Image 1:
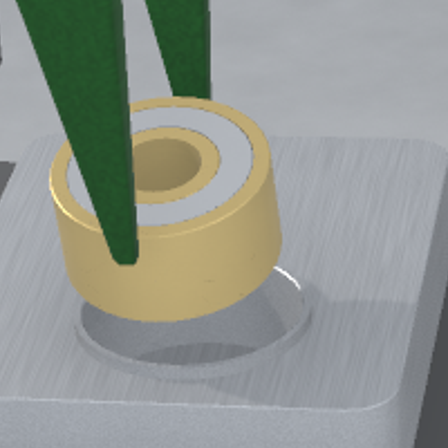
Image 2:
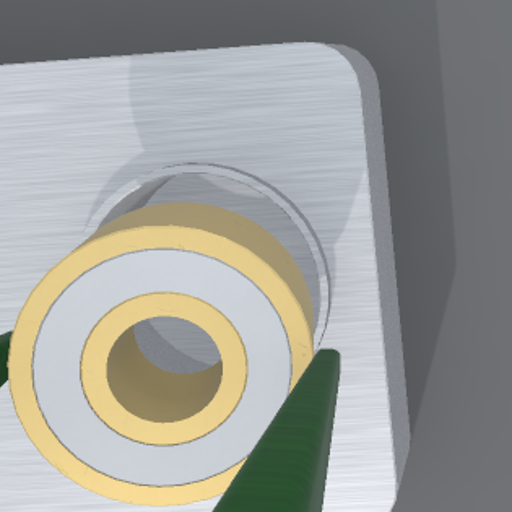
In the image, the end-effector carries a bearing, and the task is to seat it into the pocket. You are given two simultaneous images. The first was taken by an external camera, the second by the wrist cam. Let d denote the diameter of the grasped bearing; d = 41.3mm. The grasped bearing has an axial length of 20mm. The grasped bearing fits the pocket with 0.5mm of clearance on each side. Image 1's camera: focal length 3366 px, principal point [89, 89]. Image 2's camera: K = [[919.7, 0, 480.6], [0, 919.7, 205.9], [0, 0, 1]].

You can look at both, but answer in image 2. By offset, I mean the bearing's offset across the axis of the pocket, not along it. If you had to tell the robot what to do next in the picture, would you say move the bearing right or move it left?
I'd say move it left.
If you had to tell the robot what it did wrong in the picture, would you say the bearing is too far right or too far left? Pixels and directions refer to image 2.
I'd say it's too far right.
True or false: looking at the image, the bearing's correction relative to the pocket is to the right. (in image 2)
False
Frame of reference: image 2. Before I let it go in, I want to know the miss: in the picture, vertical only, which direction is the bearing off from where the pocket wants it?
Down
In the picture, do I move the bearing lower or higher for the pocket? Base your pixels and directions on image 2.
Move it higher in the picture.
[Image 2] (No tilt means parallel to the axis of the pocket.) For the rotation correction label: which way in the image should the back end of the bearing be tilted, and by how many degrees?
Left, 12°
